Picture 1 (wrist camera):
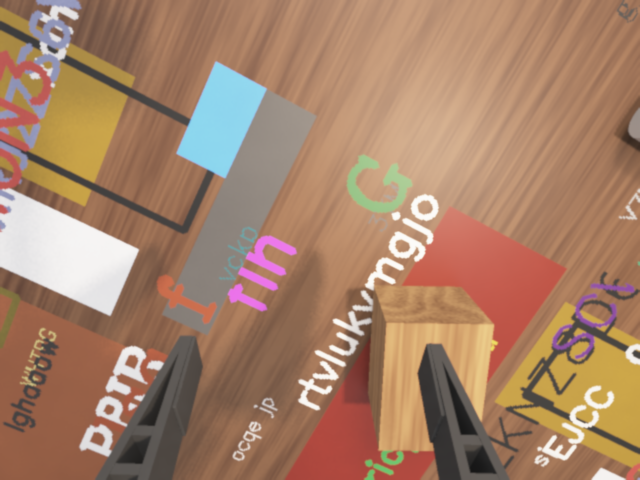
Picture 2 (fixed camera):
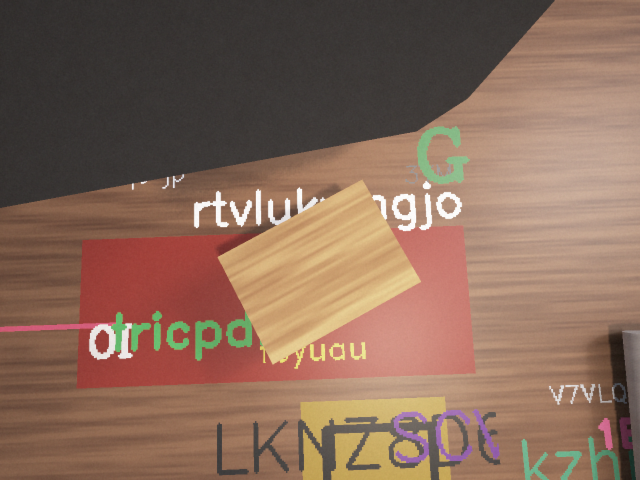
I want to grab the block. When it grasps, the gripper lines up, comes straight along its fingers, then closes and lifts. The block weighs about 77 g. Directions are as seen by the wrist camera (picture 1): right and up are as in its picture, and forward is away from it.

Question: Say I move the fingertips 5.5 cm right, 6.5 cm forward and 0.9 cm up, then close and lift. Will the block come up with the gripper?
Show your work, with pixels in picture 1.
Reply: Open fingertips: (364, 293) and (511, 298)
Their height above the table: 3.3 cm
Way in: clear.
The fingers overlap it by 1.6 cm from their tips.
Width at the pads: 4.5 cm
Once gripped, the pads press on it head-on.
Weight: about 77 g
Center of mass: (422, 363)
The pads can hold that.
Answer: Yes

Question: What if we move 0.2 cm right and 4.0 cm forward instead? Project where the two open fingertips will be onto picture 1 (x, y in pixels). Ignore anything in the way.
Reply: (233, 325) and (402, 330)

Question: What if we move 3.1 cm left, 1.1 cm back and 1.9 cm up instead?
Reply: (73, 290) and (316, 298)

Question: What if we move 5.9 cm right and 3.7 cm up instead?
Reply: (400, 224) and (621, 231)

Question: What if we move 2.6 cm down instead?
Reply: (199, 440) and (421, 446)
